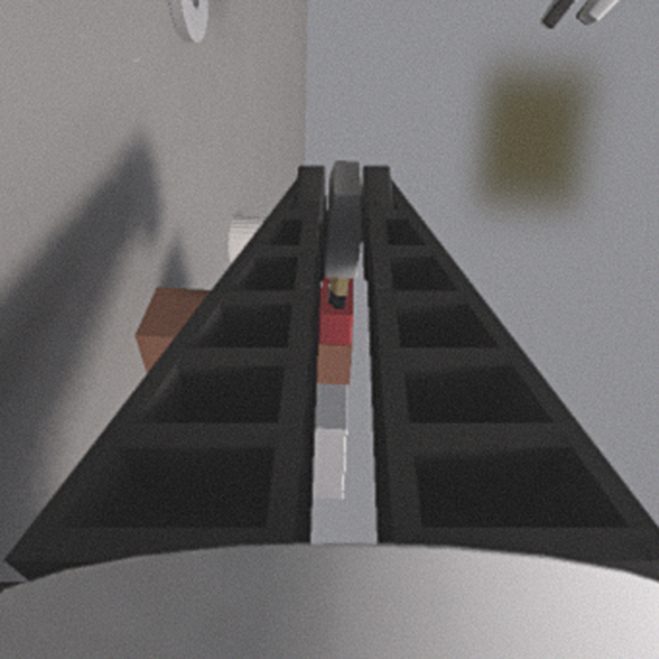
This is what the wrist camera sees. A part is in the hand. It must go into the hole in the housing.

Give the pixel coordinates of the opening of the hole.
(337, 290)

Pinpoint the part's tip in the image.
(338, 276)

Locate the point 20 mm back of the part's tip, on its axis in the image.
(343, 219)

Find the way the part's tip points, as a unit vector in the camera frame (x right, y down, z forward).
[-0.07, 0.77, 0.63]

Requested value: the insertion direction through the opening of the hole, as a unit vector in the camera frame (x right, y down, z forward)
[-0.04, 0.80, 0.60]

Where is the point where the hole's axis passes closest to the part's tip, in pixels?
(338, 260)

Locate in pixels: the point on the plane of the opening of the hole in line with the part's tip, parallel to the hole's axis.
(337, 306)

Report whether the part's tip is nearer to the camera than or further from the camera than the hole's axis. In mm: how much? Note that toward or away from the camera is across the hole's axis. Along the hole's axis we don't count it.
nearer, 7 mm

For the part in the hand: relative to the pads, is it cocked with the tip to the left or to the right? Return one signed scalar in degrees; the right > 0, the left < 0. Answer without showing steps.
-4

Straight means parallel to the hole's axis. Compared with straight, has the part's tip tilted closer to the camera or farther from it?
Farther from the camera.

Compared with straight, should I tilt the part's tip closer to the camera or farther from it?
Closer to the camera.

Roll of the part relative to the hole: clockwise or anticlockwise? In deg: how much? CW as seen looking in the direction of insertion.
anticlockwise, 2 degrees

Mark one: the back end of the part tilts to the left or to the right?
right

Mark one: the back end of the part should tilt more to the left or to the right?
left

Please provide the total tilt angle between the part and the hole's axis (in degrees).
3 degrees

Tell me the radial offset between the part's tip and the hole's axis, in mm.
7 mm
